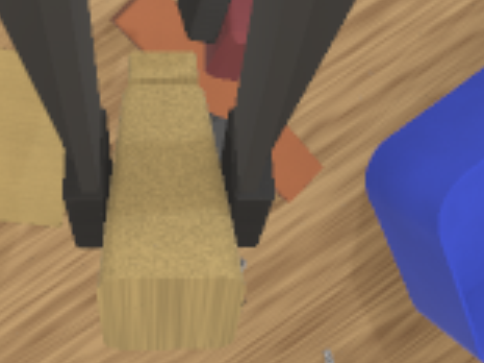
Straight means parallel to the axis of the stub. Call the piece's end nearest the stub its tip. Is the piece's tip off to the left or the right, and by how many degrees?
The left, 2°
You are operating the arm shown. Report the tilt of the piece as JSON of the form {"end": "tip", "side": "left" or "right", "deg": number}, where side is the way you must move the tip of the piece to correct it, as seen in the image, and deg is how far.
{"end": "tip", "side": "right", "deg": 2}
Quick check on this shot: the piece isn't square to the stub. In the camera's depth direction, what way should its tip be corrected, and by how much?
Toward the camera, 12°
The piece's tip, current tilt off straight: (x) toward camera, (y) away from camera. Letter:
y
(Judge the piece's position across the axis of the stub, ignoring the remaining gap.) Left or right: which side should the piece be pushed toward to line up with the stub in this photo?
right
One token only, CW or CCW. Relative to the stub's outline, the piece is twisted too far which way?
CCW
